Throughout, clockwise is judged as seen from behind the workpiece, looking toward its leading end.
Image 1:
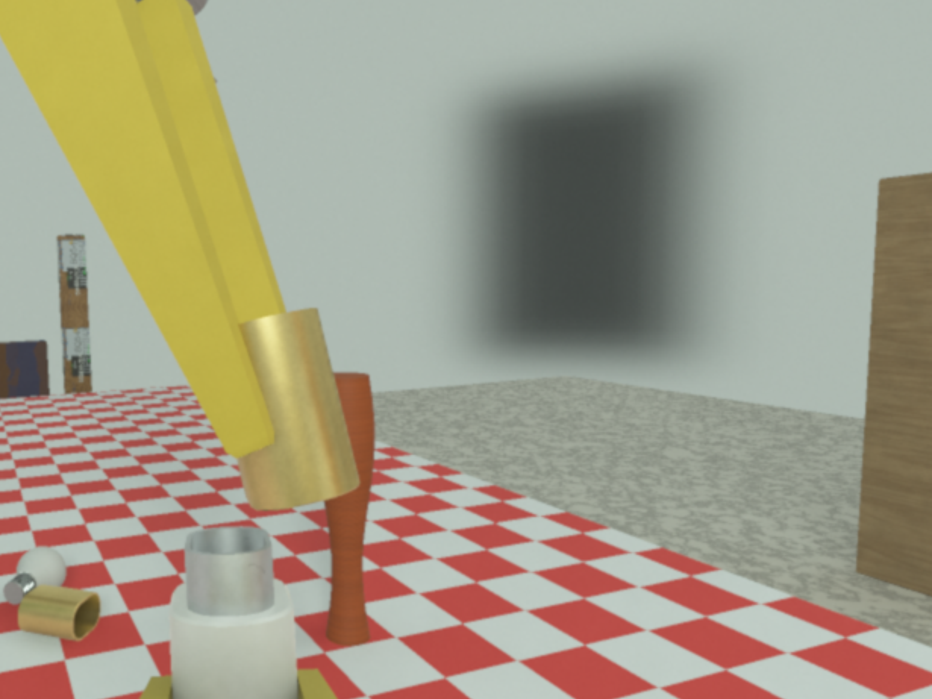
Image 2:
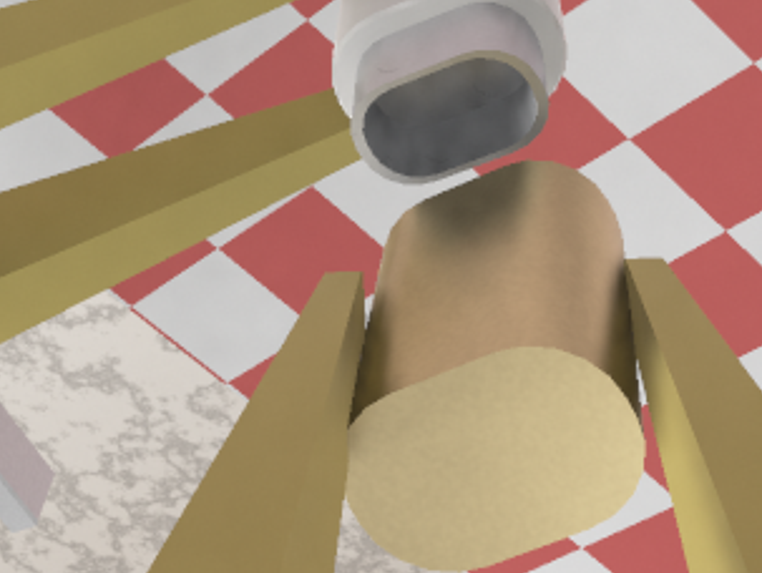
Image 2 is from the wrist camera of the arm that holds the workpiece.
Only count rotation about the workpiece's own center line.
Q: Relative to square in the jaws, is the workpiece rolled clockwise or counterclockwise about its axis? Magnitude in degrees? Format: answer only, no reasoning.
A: counterclockwise, 24°
